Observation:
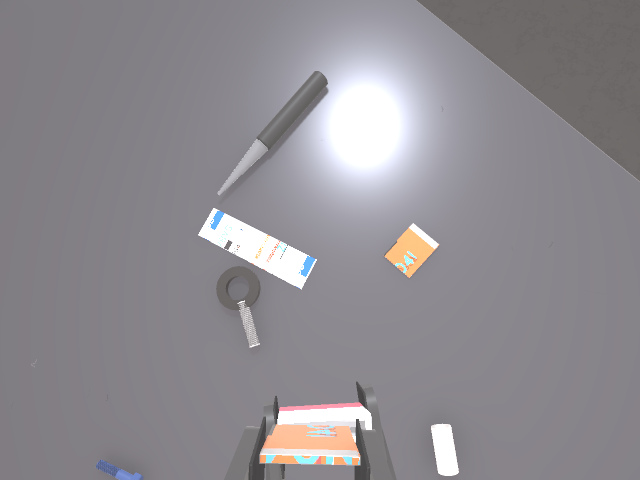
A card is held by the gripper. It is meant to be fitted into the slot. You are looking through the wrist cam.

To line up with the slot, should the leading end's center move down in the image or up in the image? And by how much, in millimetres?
down, 0.9 mm
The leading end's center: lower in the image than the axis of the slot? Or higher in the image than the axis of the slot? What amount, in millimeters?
higher, 0.9 mm
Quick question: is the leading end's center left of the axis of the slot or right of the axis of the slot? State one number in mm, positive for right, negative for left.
-4.7
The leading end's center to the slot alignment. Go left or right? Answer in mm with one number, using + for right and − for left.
4.7
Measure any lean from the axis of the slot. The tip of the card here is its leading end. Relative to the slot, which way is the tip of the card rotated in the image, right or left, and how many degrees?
Right, 3 degrees
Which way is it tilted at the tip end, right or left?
right
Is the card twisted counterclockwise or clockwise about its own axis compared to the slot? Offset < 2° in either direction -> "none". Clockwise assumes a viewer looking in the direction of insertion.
clockwise
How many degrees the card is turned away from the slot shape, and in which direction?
4° clockwise
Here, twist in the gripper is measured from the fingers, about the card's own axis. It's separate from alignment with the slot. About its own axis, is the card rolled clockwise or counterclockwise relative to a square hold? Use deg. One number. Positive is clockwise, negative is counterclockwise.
0
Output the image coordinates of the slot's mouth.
(325, 431)
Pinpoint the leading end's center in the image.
(310, 428)
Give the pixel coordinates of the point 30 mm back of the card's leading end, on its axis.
(310, 457)
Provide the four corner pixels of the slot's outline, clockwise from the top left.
(284, 426), (365, 421), (366, 435), (284, 441)
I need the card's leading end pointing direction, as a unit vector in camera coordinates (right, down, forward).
[-0.02, 0.24, 0.97]
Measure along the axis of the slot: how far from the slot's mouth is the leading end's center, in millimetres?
Can't tell exactly when looking along the axis: probably 0 to 7 mm. A look from the side would help.
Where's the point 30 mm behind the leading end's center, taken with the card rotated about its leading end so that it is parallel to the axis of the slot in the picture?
(316, 457)
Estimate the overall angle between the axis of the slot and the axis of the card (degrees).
3°
